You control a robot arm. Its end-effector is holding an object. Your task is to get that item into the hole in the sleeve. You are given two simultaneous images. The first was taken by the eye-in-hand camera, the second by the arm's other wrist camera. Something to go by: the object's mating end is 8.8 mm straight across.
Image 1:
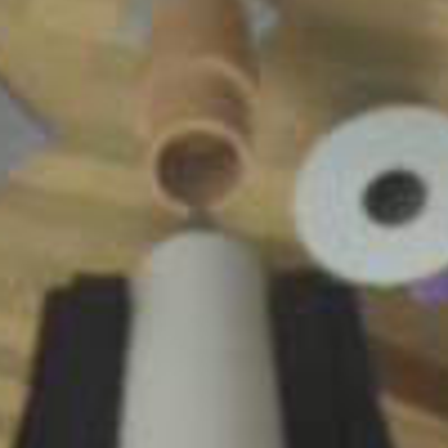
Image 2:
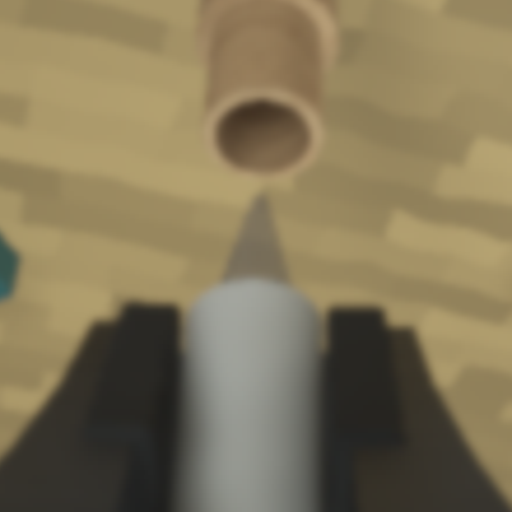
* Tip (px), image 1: [199, 209]
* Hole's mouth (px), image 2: [262, 137]
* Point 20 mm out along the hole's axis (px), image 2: [257, 262]
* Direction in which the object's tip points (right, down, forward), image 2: [0.01, -0.77, 0.63]
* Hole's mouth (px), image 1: [199, 169]
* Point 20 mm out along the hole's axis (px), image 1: [200, 244]
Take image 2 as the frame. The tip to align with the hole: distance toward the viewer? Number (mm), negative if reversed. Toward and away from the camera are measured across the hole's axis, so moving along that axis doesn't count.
-0.2
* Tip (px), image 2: [259, 199]
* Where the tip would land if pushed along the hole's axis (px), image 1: [199, 171]
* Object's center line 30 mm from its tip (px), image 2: [250, 422]
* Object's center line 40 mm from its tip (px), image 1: [201, 406]
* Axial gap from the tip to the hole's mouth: 10.7 mm
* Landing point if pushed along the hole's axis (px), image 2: [262, 135]
